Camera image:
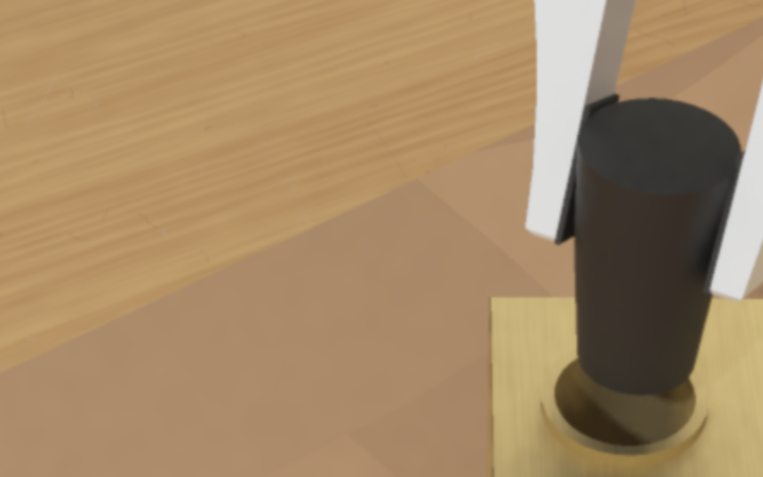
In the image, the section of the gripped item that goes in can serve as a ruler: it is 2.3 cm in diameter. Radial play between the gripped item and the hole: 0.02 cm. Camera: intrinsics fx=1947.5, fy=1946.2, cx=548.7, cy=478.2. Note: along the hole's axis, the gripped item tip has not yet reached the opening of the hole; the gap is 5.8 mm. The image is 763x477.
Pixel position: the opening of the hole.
(625,395)
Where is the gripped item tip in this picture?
(636,354)
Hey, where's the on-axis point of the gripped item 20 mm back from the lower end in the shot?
(647,258)
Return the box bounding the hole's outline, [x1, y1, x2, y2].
[554, 347, 696, 445]
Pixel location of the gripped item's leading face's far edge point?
(639,316)
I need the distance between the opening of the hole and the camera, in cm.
32.0 cm
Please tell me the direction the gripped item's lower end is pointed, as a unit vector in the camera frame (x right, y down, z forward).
[-0.05, 0.70, 0.71]
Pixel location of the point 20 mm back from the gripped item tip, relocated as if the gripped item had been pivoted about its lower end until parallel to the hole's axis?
(645,261)
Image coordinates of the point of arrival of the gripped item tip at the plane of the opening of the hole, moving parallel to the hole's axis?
(634,380)
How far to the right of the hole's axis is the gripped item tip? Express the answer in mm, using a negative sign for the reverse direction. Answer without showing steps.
1
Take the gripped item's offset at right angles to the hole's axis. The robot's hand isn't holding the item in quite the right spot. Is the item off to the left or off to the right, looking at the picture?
It's off to the right.
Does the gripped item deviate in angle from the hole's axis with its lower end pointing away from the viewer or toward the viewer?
Toward
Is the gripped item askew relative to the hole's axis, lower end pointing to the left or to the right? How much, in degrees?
1° left
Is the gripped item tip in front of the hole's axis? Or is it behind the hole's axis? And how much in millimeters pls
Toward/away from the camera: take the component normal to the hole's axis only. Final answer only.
4 mm behind
